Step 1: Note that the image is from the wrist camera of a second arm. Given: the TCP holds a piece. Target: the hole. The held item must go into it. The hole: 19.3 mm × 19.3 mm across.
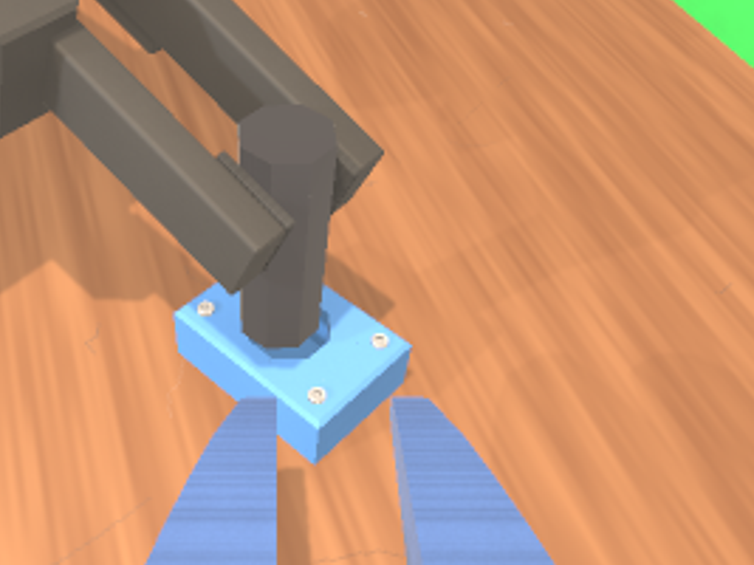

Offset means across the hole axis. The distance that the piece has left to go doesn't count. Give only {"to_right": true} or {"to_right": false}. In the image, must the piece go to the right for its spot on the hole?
{"to_right": true}
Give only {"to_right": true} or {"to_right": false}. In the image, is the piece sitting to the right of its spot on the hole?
{"to_right": false}
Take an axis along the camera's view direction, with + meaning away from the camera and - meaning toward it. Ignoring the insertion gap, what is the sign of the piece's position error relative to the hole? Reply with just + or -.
-
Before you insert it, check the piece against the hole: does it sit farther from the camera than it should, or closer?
Closer
